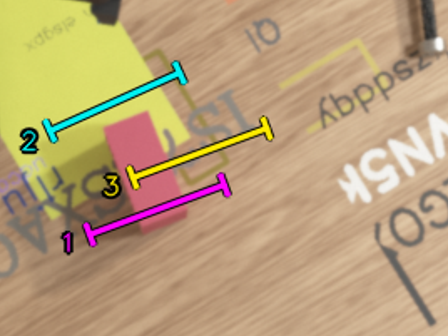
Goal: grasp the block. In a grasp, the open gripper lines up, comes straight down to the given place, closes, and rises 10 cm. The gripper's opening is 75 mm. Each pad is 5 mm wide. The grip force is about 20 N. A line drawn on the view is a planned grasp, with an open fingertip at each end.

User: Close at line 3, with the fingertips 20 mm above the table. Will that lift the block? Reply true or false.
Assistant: false
